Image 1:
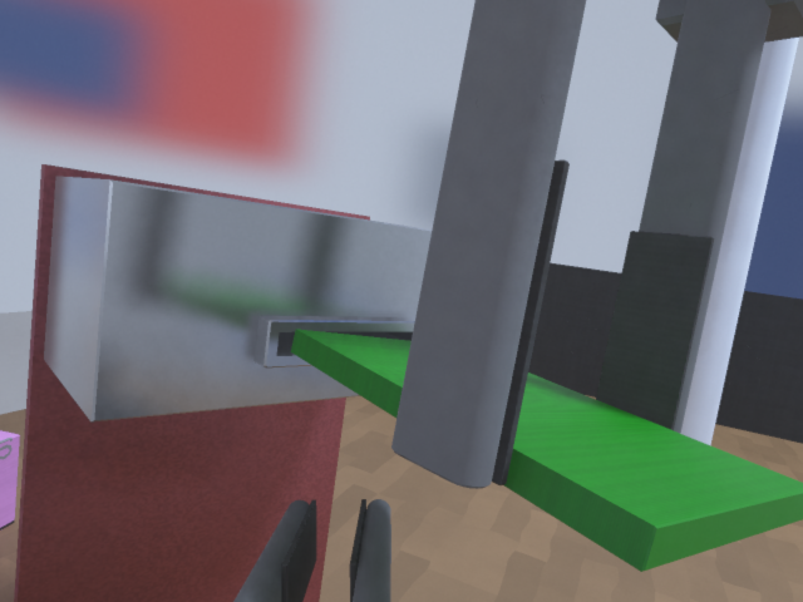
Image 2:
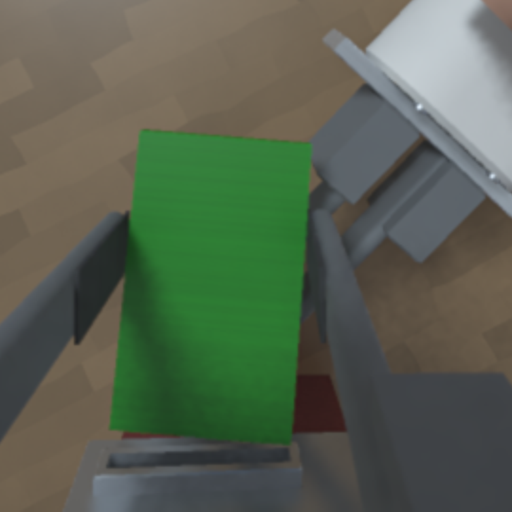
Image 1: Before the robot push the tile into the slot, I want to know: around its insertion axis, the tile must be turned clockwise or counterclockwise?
Counterclockwise

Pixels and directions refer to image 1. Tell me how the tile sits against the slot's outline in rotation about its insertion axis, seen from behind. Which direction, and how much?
Clockwise, 5 degrees

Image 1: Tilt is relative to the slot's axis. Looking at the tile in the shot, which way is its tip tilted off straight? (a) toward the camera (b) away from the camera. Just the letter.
b

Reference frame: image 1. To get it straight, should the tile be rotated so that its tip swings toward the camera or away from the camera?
Toward the camera

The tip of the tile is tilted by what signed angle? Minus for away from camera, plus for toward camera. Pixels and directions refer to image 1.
-3°

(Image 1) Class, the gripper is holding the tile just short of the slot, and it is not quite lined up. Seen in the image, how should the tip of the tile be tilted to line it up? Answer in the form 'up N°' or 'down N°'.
down 3°

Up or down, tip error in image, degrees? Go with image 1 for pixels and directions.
Up 3°

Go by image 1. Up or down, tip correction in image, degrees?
Down 3°
